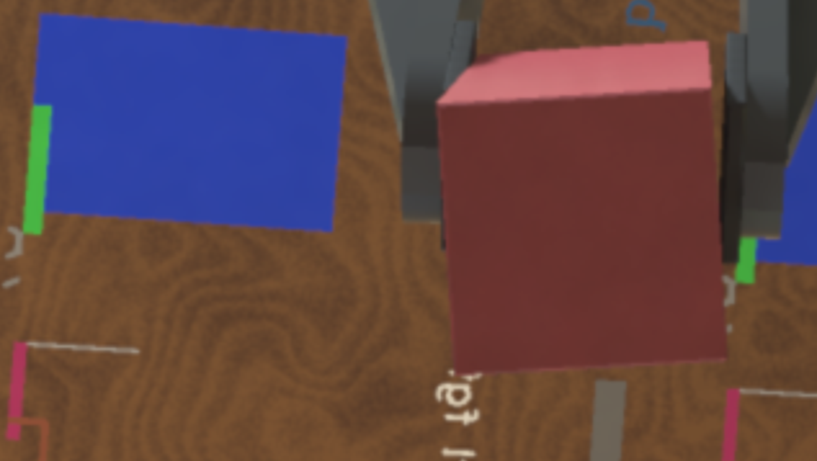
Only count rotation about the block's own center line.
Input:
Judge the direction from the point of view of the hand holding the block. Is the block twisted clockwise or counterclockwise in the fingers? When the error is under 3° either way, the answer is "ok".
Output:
Clockwise
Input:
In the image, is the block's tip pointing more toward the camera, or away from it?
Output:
Toward
